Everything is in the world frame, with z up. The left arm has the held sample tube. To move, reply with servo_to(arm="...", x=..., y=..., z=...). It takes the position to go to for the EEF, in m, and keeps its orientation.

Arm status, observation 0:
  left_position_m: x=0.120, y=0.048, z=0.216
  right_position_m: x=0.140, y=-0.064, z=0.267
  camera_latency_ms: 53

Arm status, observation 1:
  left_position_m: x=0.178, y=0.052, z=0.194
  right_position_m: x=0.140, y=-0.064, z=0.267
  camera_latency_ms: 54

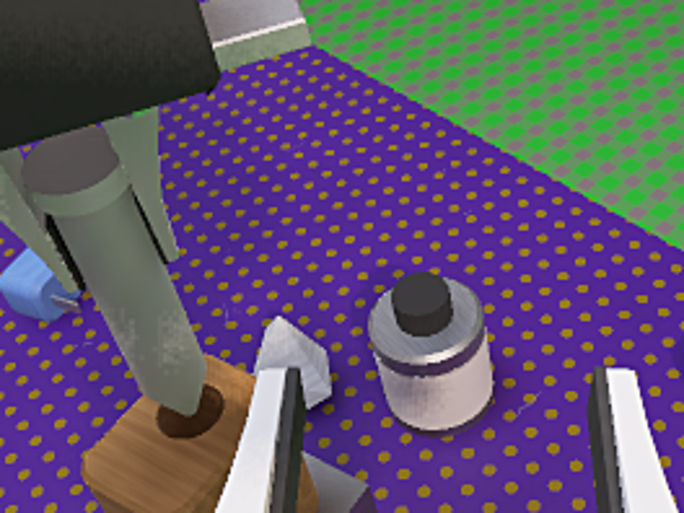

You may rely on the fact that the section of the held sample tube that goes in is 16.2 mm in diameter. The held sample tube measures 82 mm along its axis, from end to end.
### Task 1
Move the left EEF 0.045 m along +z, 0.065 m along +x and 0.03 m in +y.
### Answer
servo_to(arm="left", x=0.243, y=0.082, z=0.239)
